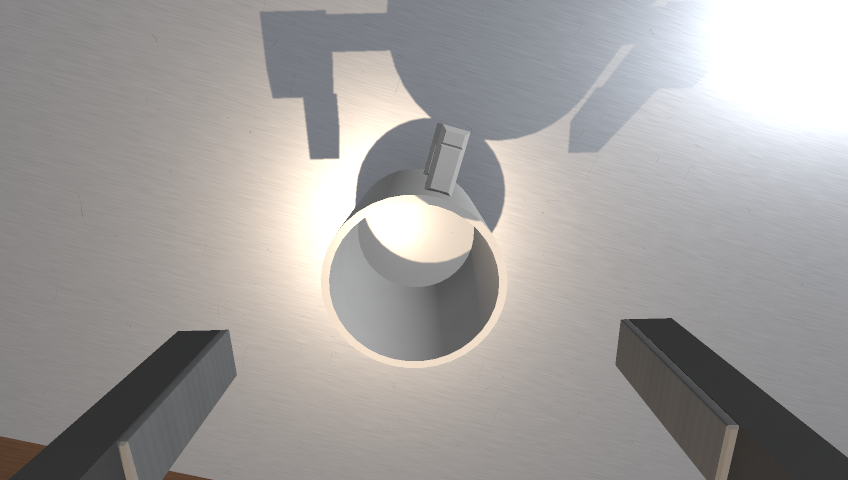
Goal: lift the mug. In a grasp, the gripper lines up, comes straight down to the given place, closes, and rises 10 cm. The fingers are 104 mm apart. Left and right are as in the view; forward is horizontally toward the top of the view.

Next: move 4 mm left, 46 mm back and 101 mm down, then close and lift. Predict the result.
A finger catches its edge, and pushes it aside.

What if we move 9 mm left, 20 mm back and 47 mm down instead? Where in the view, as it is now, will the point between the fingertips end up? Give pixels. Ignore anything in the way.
(401, 328)

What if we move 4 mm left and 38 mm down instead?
(412, 291)

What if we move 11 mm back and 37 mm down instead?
(424, 321)

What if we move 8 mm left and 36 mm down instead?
(402, 293)

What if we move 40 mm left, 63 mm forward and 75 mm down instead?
(323, 110)

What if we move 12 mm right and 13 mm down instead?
(463, 324)

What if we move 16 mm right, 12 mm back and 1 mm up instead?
(483, 385)

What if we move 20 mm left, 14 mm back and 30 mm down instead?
(368, 337)
